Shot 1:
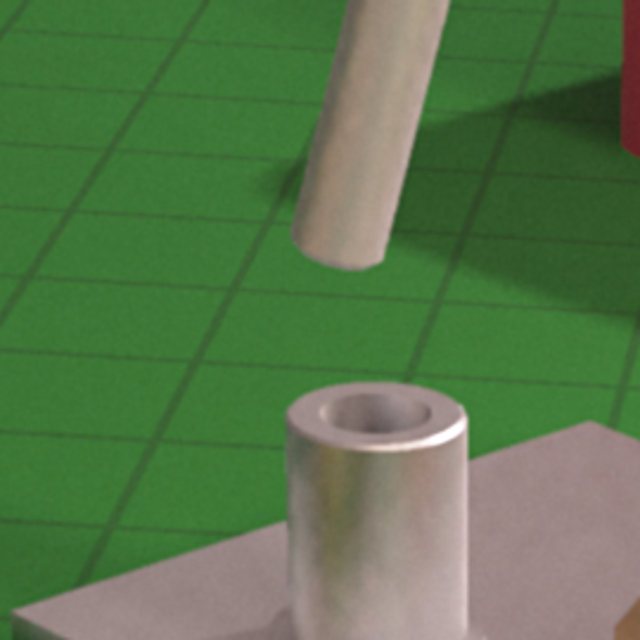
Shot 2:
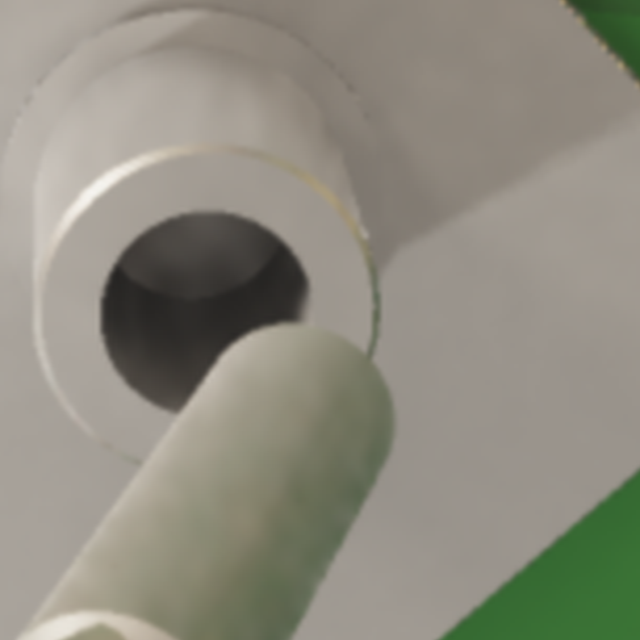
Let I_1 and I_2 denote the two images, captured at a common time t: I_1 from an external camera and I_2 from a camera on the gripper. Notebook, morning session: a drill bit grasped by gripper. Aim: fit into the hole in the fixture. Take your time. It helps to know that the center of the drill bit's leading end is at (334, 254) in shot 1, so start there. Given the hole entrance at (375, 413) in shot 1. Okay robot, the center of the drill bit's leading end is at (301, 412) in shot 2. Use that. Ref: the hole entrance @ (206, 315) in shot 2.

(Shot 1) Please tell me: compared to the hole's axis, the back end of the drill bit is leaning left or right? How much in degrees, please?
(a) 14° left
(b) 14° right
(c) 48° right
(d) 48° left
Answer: b

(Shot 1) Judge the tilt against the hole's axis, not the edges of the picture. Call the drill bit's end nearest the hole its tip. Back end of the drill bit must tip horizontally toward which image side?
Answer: Left

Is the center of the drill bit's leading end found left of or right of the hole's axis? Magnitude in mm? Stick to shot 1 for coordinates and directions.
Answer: left, 3.9 mm

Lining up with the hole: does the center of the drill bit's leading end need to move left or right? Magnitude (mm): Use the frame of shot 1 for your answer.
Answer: right, 3.9 mm
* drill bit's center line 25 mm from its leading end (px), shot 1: (395, 13)
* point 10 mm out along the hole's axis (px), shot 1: (374, 318)
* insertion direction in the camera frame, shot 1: [-0.06, 0.89, 0.45]
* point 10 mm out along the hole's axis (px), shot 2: (214, 372)
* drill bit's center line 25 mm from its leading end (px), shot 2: (188, 594)
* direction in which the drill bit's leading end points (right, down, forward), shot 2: [0.25, -0.35, 0.90]
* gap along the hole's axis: 16.6 mm
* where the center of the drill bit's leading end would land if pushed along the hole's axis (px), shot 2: (282, 314)
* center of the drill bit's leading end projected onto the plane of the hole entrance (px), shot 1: (336, 412)
